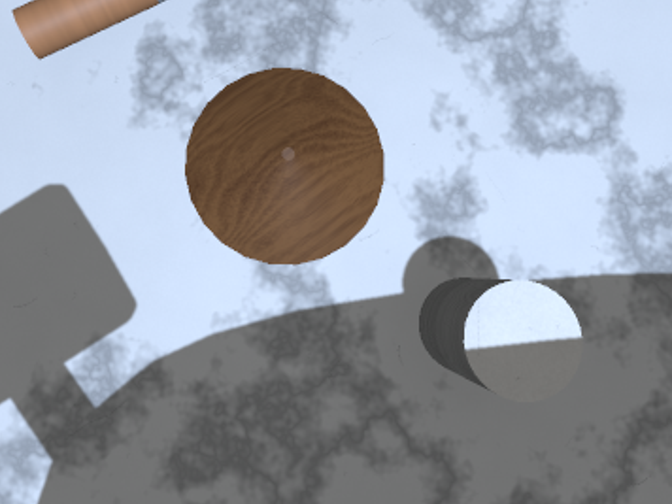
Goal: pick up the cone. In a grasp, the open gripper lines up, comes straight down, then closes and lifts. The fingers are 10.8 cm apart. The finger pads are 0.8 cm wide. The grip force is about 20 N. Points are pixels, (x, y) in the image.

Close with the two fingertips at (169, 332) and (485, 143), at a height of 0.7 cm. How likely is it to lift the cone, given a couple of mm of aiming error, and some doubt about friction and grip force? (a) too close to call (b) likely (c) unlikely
c
